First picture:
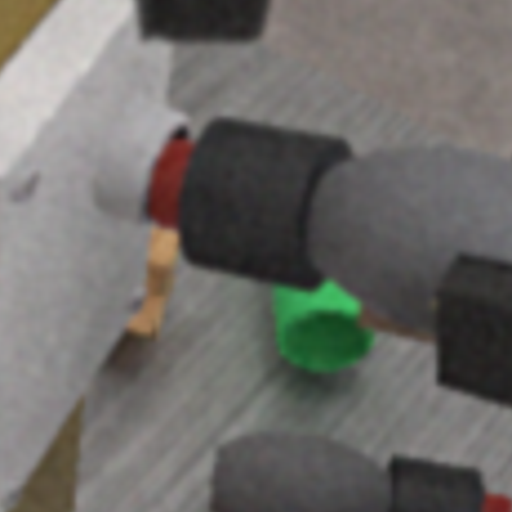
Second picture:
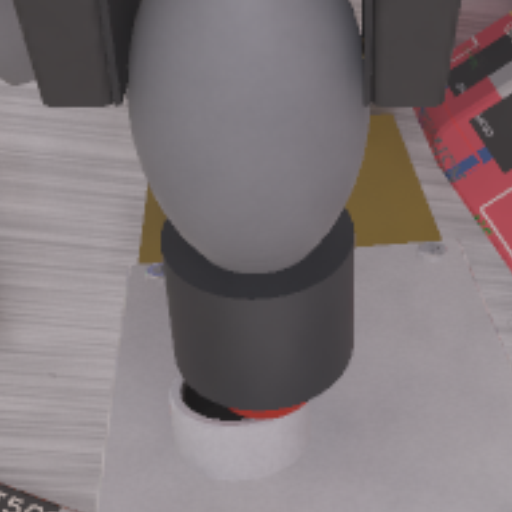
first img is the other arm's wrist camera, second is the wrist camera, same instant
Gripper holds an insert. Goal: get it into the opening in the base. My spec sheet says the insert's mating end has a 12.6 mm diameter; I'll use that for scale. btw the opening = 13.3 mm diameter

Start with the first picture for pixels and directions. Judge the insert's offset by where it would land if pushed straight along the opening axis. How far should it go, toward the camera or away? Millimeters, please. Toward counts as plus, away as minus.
-3.6 mm
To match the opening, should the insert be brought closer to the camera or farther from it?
Farther
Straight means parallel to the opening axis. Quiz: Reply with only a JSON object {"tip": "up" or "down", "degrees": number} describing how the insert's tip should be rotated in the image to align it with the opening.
{"tip": "up", "degrees": 9}
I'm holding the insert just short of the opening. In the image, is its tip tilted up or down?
Down
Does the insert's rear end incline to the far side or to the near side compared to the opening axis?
Near side
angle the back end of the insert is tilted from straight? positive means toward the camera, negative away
+10°
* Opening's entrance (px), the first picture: (167, 172)
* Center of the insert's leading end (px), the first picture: (167, 182)
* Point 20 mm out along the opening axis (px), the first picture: (299, 224)
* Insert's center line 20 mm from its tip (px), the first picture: (303, 210)
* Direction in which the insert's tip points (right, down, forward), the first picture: [-0.84, -0.17, 0.52]
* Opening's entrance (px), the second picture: (238, 385)
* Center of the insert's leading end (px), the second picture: (266, 381)
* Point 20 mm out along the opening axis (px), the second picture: (226, 239)
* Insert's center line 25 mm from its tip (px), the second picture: (257, 220)
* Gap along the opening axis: 1.5 mm
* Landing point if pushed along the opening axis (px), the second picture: (267, 391)
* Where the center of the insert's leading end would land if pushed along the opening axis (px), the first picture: (157, 178)
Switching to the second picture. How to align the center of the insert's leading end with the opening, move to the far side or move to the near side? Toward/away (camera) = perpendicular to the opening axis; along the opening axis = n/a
Far side
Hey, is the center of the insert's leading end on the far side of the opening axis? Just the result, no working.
No
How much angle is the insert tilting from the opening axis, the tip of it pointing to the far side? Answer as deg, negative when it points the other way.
13
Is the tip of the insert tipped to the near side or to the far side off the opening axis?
Far side
